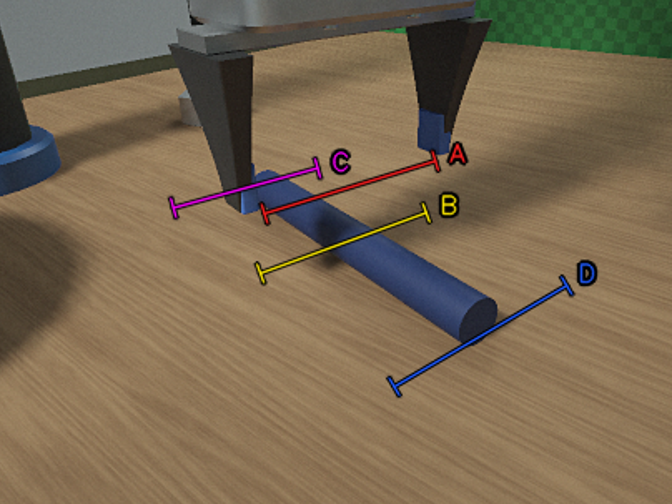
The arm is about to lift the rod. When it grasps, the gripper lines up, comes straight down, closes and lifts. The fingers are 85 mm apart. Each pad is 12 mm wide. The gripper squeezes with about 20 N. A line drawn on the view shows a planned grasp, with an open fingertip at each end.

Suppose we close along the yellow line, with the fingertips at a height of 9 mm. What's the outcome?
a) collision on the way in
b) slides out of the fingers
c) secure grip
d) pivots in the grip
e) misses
c
